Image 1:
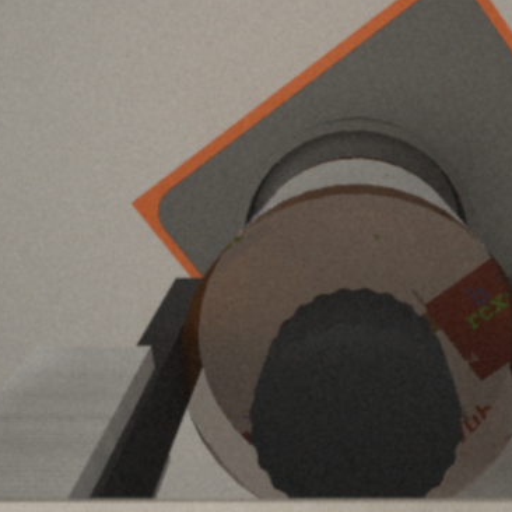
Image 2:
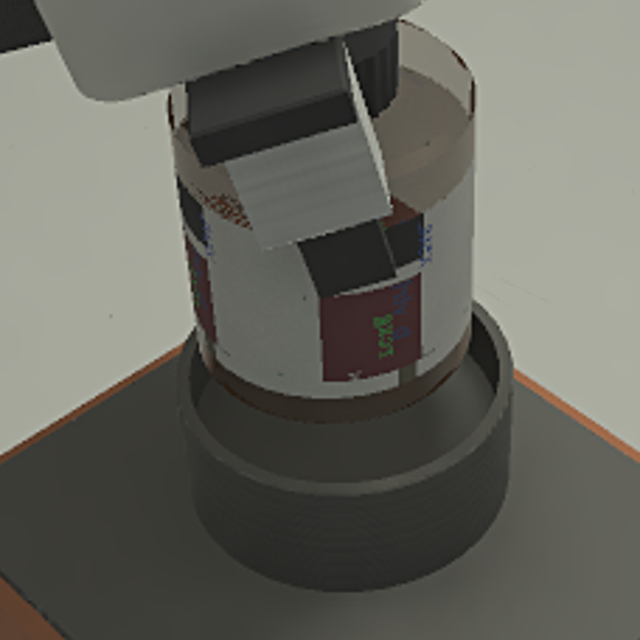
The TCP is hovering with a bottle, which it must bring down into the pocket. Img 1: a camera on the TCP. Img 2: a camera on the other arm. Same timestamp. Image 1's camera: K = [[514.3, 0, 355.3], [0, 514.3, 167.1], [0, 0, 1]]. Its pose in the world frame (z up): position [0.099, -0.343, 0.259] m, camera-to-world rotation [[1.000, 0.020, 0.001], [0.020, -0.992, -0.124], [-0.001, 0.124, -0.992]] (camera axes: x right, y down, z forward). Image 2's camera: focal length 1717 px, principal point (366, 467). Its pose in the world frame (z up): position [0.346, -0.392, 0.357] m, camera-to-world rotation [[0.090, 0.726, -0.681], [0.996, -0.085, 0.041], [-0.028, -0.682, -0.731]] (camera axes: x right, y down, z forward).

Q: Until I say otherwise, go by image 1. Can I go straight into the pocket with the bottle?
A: Yes. It's lined up and straight, so slide it straight in.
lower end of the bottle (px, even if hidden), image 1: (355, 257)
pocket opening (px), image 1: (356, 242)
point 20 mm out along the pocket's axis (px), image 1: (356, 265)
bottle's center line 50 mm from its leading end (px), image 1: (355, 352)
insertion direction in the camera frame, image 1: [0.00, -0.12, 0.99]
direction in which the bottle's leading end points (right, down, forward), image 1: [0.00, -0.13, 0.99]
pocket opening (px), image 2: (343, 368)
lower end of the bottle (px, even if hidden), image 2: (335, 333)
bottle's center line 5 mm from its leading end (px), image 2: (334, 314)
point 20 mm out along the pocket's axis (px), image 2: (340, 292)
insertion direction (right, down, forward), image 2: [0.03, 0.68, 0.73]
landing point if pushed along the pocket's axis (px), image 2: (337, 369)
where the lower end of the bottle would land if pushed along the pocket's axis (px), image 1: (355, 247)
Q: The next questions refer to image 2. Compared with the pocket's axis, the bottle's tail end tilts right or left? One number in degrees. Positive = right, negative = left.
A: -0.1
